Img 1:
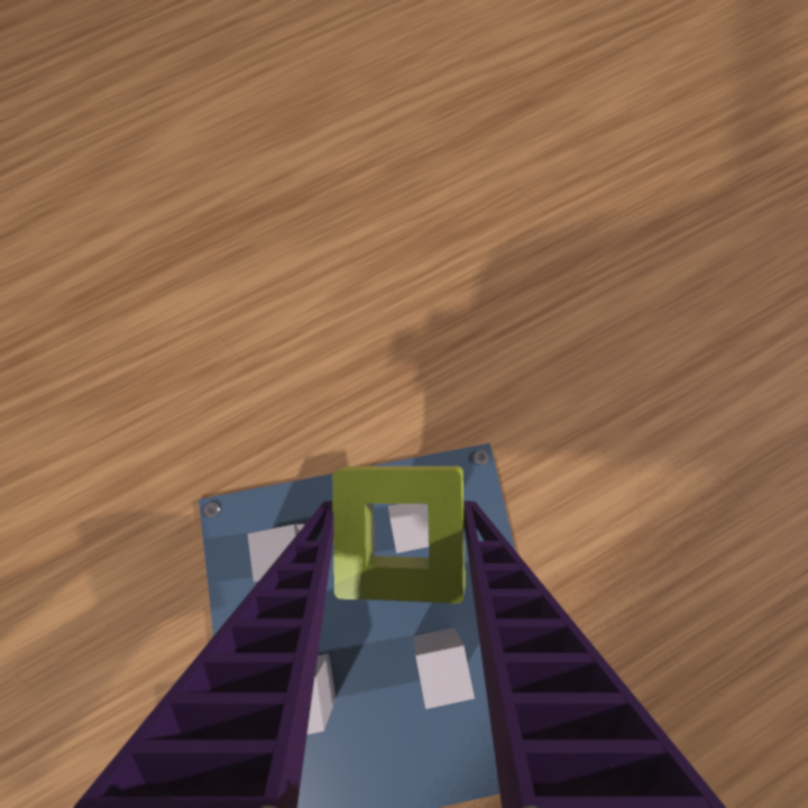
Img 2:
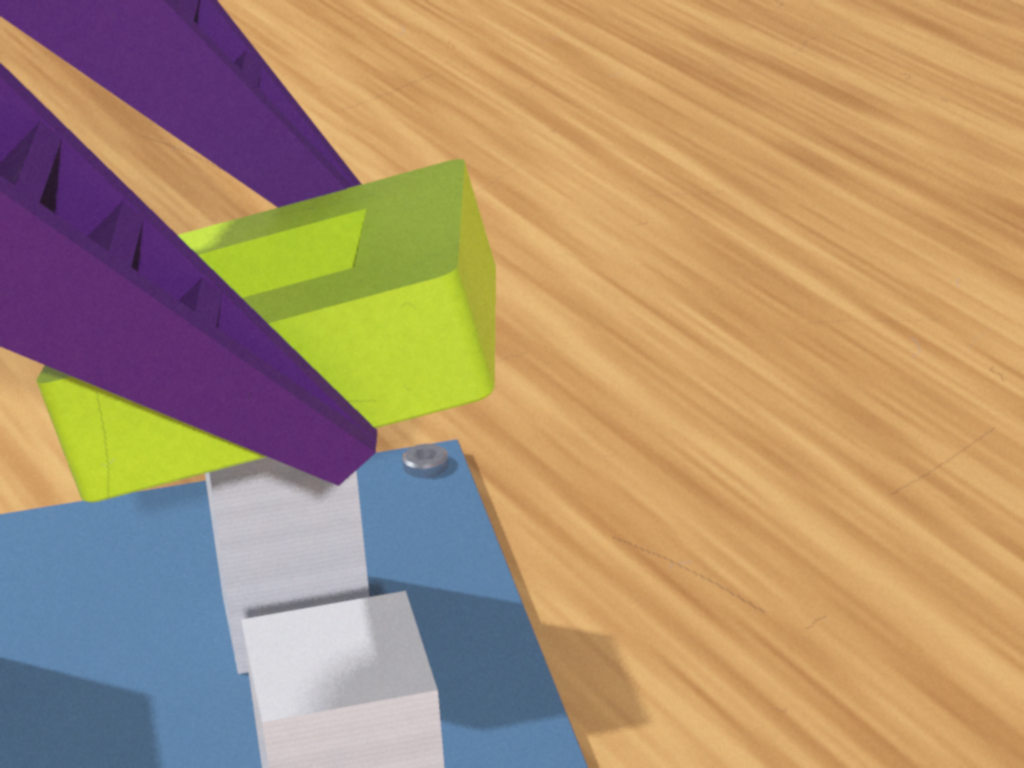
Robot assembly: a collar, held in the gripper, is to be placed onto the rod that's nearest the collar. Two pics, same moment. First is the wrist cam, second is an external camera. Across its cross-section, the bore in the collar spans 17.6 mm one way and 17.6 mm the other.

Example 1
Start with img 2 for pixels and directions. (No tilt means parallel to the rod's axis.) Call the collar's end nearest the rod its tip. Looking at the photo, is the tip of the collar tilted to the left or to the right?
To the right.

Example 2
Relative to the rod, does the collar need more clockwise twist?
No.

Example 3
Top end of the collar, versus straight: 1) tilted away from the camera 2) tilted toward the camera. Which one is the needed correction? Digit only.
2

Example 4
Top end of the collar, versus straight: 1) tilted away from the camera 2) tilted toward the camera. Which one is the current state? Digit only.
1

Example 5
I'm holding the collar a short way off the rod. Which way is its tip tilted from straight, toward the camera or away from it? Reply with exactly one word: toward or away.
toward

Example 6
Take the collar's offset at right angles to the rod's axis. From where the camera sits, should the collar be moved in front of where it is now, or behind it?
in front

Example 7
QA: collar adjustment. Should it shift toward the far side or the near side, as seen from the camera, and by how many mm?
Near side, 4.4 mm

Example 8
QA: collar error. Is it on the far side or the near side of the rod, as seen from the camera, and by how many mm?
Far side, 4.4 mm
